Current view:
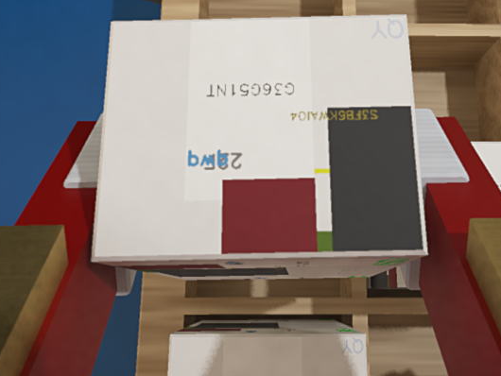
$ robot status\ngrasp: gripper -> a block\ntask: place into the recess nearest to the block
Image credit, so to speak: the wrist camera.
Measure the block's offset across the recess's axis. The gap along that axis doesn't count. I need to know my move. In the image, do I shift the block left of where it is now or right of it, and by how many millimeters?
Left of it, 2 mm
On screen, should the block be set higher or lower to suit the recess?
lower
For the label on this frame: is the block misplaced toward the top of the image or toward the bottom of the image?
Top
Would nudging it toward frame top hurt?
Yes
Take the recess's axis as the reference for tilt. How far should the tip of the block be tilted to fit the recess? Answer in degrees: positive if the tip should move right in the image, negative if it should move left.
-3°
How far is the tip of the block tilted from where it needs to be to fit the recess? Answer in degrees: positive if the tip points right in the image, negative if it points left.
+3°
